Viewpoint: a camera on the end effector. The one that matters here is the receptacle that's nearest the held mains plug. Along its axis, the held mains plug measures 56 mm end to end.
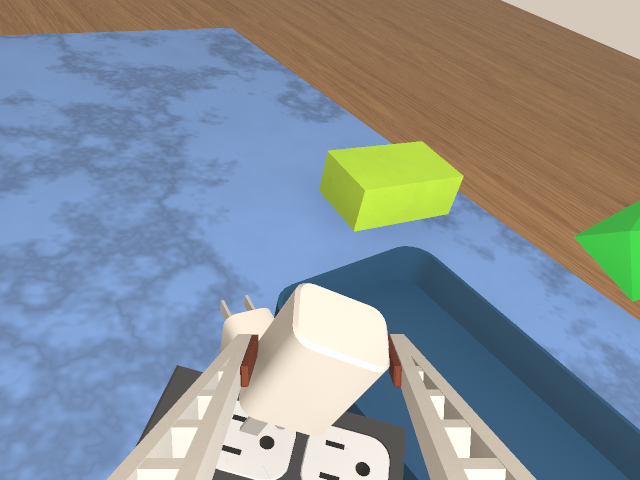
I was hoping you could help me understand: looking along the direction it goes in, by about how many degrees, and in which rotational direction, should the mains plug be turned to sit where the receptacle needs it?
10° clockwise

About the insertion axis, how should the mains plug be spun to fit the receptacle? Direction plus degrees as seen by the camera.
CW 10°

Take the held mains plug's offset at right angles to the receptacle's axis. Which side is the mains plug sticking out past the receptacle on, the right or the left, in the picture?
right

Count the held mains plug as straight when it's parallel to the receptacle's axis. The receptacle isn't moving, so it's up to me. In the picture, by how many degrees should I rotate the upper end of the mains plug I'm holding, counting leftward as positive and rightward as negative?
17°

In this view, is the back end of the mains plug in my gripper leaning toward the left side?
No

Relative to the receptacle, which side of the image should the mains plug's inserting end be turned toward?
Right

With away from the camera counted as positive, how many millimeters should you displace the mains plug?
-1.7 mm

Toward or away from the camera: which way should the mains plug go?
Toward the camera

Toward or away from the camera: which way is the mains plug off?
Away from the camera
